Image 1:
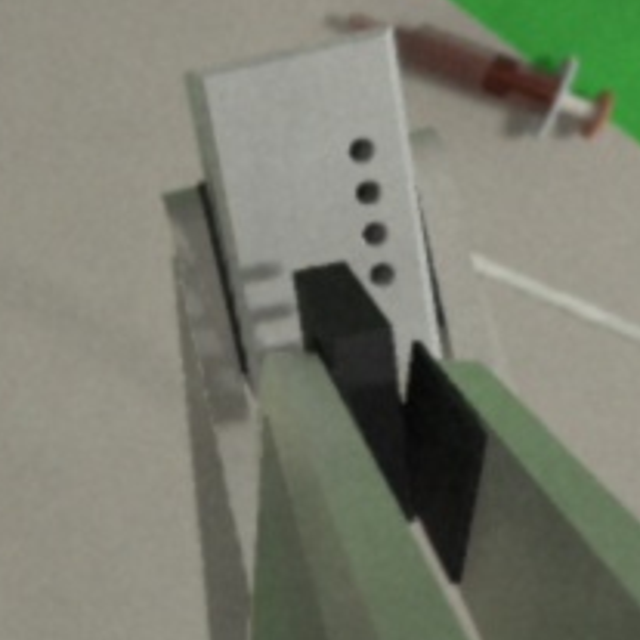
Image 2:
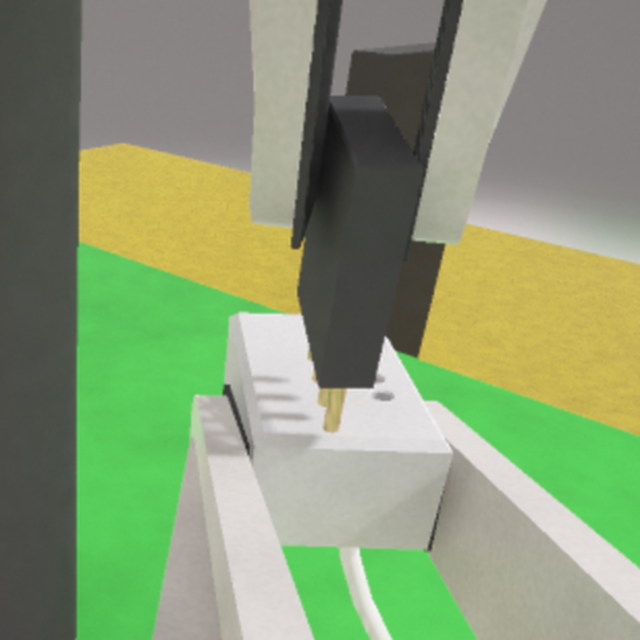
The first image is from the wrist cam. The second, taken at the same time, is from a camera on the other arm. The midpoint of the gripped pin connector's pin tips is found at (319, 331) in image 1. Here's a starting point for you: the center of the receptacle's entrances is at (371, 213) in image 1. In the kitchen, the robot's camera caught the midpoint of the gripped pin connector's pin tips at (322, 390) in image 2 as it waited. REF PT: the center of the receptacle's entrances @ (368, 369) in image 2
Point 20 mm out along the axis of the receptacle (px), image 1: (410, 228)
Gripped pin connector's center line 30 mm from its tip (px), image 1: (370, 425)
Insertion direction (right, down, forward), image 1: [0.00, -0.27, 0.96]
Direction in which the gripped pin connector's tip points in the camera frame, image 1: [-0.01, -0.41, 0.91]
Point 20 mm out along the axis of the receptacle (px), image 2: (396, 227)
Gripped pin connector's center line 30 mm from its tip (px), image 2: (365, 150)
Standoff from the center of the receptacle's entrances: 0.0027 m
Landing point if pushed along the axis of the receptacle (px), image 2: (319, 409)
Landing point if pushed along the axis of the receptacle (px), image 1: (315, 328)
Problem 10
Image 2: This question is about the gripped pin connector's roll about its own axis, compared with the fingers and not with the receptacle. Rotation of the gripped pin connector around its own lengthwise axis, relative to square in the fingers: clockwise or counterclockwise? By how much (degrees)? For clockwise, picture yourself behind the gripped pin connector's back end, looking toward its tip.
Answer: Counterclockwise, 14°
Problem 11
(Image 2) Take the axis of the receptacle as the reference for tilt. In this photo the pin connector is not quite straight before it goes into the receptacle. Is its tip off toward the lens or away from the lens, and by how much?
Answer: Away from the lens, 8°
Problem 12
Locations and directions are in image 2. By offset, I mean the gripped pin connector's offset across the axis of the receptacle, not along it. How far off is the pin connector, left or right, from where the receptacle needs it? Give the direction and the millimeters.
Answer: 5.5 mm left
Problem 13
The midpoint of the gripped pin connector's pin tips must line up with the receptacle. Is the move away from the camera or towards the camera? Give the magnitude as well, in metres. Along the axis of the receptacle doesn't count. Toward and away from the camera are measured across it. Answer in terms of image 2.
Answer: Away, 0.0142 m
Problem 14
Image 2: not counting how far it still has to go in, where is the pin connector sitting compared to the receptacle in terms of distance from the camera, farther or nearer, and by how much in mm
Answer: nearer, 14.2 mm
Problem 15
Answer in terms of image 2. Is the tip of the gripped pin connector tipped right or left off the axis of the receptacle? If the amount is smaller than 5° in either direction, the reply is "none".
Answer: none
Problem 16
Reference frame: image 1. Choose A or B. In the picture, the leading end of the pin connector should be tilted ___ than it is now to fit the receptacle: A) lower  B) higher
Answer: A
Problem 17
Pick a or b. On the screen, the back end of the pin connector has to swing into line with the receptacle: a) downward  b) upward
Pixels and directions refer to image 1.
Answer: b
